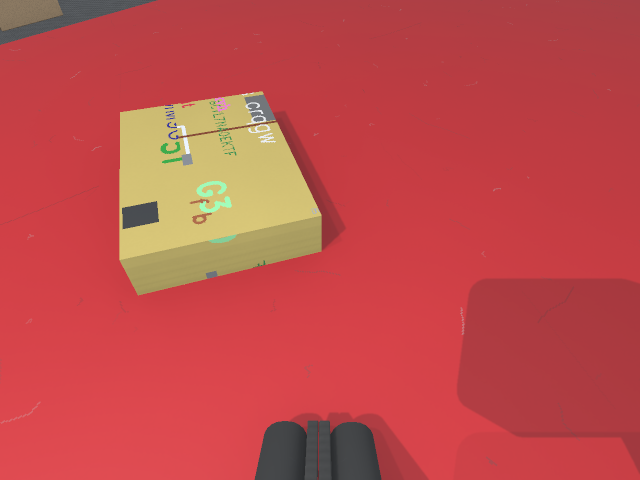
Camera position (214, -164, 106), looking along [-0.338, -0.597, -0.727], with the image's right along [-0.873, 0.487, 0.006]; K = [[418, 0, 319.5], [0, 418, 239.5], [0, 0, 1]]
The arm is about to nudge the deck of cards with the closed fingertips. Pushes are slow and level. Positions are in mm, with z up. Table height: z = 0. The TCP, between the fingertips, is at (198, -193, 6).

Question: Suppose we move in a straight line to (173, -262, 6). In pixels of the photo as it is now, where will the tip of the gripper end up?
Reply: (285, 217)

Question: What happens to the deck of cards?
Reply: It slides, and turns counterclockwise by about 10° (seen from above).
